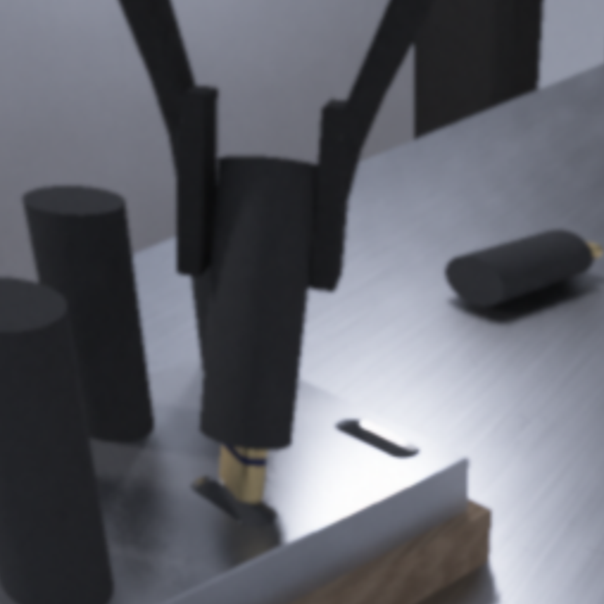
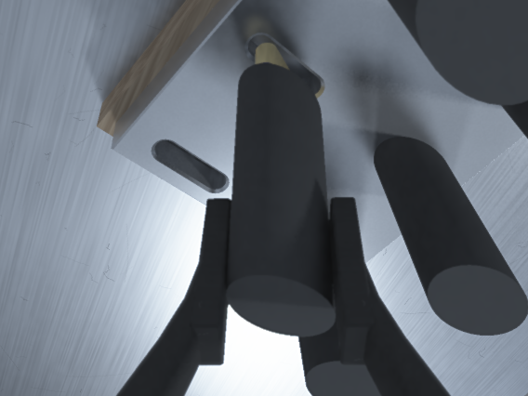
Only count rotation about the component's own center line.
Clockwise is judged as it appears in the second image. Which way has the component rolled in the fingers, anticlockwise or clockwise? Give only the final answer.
anticlockwise
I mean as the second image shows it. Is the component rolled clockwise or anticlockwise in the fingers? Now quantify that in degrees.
23 degrees anticlockwise
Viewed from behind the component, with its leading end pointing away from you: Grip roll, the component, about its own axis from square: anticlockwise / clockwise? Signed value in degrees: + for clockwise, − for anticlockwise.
-23
